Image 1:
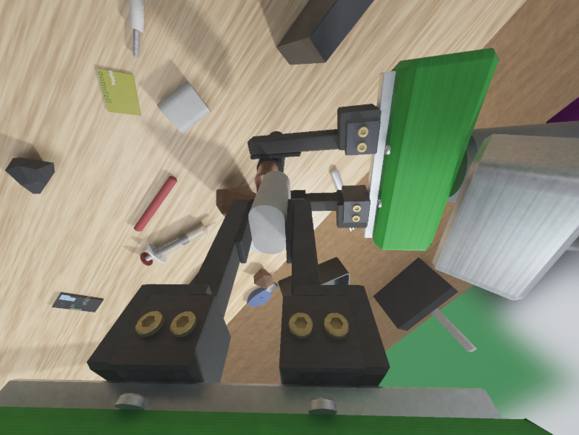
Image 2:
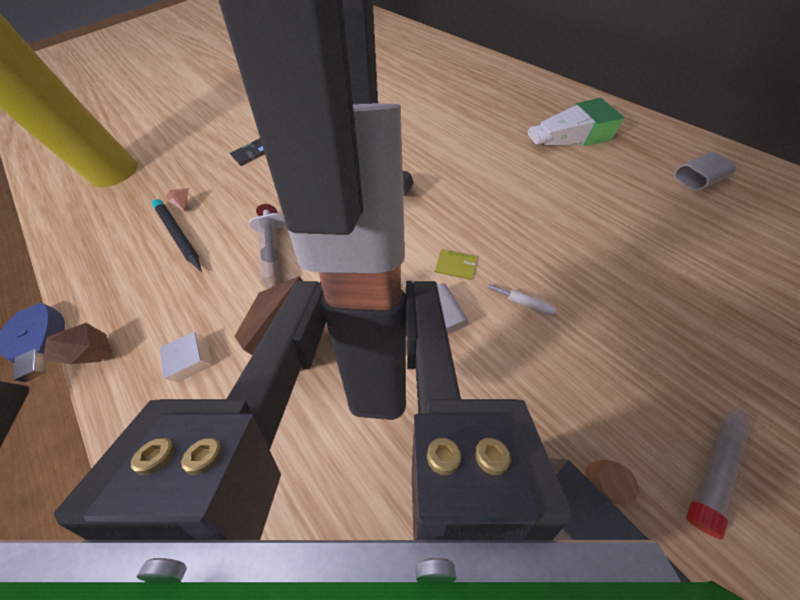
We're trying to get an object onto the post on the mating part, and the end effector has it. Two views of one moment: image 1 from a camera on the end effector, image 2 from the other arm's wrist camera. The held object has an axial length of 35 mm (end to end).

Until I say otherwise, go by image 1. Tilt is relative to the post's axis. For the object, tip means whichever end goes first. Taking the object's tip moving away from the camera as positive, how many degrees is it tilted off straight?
-2°
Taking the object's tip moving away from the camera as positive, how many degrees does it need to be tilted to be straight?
2°
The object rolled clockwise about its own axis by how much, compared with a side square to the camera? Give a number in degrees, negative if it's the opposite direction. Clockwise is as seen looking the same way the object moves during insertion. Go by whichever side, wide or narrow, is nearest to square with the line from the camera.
-15
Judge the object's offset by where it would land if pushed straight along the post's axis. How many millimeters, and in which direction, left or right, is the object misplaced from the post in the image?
6.5 mm, right
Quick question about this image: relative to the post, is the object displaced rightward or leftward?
It's displaced rightward.
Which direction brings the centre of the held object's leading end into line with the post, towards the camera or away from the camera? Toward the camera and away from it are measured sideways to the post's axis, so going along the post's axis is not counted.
Away
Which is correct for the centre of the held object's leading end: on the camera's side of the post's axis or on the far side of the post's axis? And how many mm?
1.7 mm to the camera's side
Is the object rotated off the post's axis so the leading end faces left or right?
Right
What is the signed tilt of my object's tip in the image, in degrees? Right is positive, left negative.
3°
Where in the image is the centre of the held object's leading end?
(277, 193)
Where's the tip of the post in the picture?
(266, 192)
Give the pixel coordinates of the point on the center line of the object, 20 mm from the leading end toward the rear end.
(272, 213)
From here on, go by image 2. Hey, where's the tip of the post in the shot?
(357, 249)
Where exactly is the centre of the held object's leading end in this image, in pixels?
(352, 257)
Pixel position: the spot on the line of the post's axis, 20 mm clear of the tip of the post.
(348, 181)
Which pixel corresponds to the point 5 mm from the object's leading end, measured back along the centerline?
(349, 241)
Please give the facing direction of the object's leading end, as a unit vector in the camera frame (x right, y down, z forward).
[0.04, 0.78, 0.62]
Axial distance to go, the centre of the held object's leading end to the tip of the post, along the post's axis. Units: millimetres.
1.5 mm
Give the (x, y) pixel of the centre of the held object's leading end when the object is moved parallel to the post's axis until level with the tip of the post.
(352, 262)
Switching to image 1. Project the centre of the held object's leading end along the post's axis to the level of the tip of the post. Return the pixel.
(277, 192)
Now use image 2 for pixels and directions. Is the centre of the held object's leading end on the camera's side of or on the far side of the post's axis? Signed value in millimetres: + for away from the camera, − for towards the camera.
-6.4
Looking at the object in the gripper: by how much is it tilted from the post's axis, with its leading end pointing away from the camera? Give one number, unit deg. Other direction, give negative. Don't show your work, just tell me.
-3
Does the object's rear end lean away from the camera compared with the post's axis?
Yes
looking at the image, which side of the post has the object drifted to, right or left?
left
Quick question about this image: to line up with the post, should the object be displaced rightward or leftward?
It should be displaced rightward.
